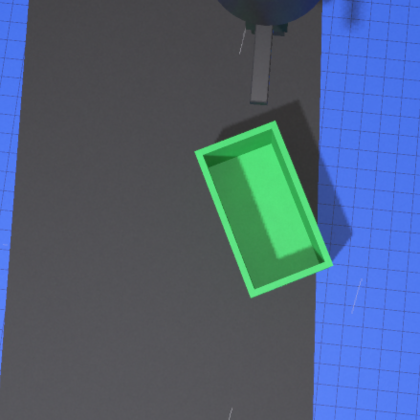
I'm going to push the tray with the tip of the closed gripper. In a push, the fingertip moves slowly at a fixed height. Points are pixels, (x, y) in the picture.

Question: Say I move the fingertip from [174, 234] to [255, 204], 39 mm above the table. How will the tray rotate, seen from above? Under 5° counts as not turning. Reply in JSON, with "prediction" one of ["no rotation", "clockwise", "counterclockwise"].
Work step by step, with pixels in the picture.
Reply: In the picture, it goes mostly right.
The center of mass is at [263, 213].
The push's line passes above the center of mass.
Pushing right, above the center of mass, turns it clockwise.
Answer: {"prediction": "clockwise"}
